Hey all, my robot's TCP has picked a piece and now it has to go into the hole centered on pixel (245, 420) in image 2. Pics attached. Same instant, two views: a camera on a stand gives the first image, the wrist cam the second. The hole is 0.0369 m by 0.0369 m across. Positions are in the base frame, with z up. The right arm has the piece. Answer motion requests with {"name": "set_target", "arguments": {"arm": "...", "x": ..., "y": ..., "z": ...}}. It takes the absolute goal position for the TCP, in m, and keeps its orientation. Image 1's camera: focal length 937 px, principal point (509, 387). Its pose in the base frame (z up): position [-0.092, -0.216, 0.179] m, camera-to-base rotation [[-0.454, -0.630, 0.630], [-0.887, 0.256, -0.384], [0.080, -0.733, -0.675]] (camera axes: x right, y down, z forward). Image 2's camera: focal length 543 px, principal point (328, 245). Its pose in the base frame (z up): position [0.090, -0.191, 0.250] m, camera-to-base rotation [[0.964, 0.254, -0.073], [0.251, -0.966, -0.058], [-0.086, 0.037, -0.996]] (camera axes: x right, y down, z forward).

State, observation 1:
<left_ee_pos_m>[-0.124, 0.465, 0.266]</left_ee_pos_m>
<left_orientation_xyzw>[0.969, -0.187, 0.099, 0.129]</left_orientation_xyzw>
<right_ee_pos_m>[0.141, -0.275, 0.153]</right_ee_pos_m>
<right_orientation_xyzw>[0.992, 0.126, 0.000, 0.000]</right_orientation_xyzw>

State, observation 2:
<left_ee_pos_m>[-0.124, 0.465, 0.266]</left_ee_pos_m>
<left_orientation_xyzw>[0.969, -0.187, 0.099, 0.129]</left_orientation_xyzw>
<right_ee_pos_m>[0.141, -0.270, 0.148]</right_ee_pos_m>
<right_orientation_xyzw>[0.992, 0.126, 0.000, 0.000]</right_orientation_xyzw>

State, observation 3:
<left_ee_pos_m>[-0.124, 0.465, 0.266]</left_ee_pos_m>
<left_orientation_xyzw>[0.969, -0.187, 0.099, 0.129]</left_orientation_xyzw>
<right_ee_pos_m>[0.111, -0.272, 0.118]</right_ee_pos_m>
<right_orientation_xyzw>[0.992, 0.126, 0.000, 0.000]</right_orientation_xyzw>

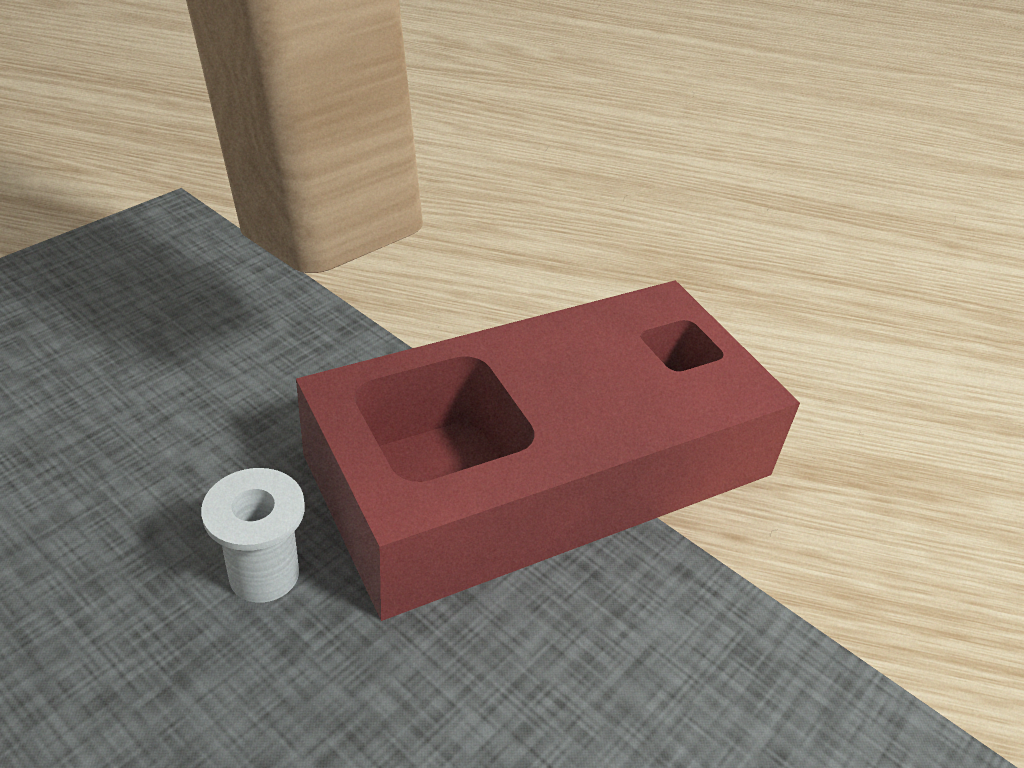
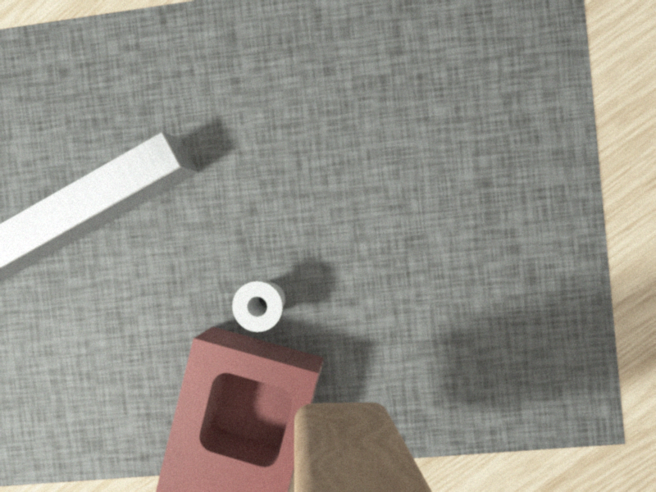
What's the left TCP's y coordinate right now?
0.465

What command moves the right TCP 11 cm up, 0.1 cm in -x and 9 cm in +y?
{"name": "set_target", "arguments": {"arm": "right", "x": 0.110, "y": -0.182, "z": 0.228}}
